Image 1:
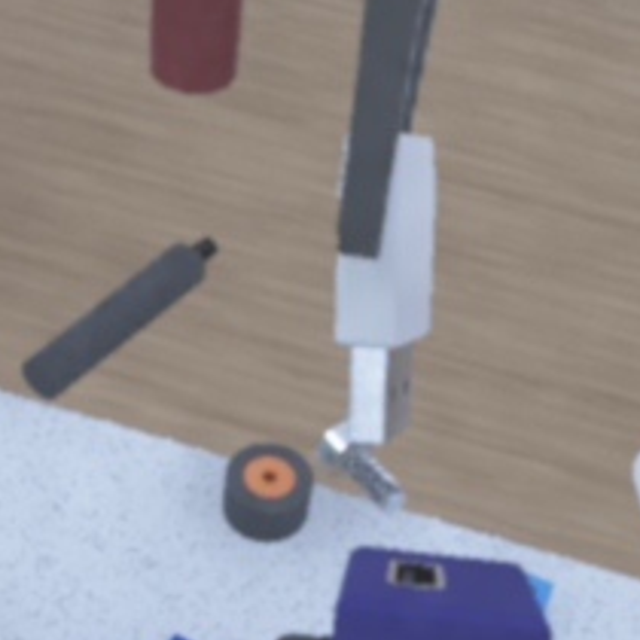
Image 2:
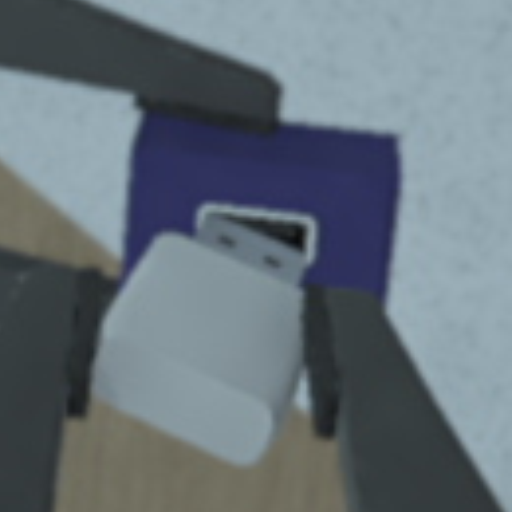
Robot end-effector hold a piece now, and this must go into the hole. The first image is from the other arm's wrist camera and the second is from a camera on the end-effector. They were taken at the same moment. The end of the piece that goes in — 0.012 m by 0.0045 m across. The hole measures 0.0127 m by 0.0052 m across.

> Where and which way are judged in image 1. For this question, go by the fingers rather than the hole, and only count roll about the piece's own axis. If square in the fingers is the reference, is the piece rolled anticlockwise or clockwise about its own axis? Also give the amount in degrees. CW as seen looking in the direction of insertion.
Clockwise, 16°
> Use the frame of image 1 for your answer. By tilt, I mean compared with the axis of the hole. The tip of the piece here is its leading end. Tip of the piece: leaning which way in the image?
Right
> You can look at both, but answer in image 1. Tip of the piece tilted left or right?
Right
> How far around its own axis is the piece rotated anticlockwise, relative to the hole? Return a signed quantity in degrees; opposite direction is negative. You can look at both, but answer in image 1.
-15
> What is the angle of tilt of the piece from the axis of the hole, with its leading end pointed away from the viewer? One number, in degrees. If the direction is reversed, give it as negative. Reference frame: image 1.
7
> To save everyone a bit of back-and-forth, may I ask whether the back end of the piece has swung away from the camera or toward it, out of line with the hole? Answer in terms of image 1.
Toward
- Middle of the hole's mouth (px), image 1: (416, 574)
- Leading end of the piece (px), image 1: (380, 434)
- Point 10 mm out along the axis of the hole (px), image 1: (424, 494)
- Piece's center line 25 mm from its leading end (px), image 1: (387, 232)
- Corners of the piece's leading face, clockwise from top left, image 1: (347, 442), (377, 423), (411, 426), (383, 445)
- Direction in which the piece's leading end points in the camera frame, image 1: [-0.03, 0.99, 0.16]
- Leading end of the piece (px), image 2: (251, 250)
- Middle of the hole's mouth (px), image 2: (255, 235)
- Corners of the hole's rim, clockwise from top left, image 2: (205, 209), (309, 222), (305, 261), (201, 248)
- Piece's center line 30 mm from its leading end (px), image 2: (194, 368)
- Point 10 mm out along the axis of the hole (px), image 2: (250, 273)
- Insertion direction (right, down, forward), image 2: [0.14, -0.24, 0.96]
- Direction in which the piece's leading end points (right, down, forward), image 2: [0.25, -0.16, 0.95]
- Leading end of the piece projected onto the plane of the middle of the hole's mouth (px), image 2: (259, 189)
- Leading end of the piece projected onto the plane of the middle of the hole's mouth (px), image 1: (366, 568)
